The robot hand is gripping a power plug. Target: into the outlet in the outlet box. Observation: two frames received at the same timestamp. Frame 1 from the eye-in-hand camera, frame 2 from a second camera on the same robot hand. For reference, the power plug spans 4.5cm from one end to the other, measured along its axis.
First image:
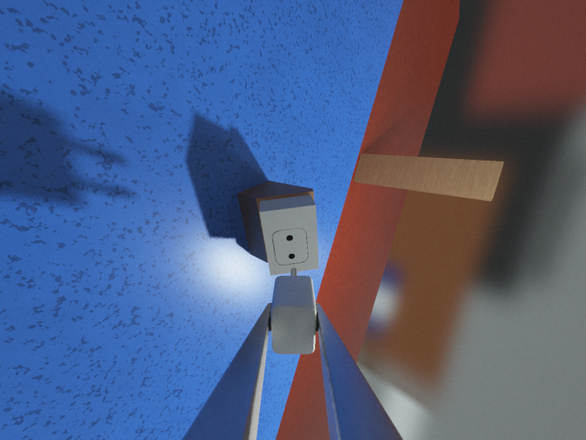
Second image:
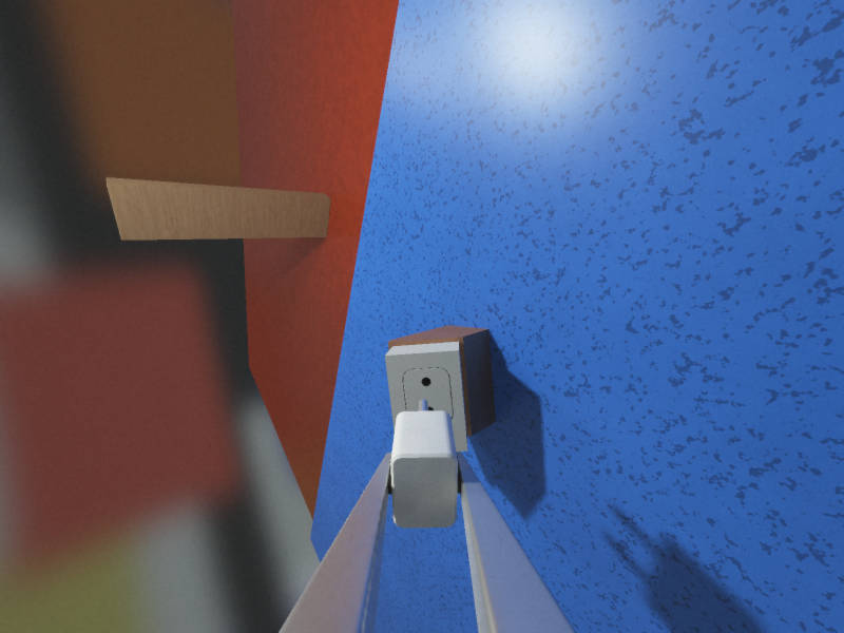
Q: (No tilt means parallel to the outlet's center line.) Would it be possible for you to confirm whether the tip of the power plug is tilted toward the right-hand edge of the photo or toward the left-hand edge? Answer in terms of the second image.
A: It is tilted toward the left-hand edge.

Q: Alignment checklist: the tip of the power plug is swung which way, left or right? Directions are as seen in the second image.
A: left

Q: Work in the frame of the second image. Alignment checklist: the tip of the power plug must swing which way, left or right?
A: right

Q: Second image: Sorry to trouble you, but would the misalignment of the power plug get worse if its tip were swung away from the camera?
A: No

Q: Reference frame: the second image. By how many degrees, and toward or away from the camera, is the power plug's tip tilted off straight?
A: 6 degrees, toward the camera.

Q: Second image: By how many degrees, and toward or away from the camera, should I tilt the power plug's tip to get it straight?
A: 6 degrees, away from the camera.

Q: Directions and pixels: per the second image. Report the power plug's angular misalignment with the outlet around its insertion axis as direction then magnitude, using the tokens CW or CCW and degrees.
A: CW 6

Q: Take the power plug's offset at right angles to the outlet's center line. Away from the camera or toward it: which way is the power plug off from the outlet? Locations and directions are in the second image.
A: toward
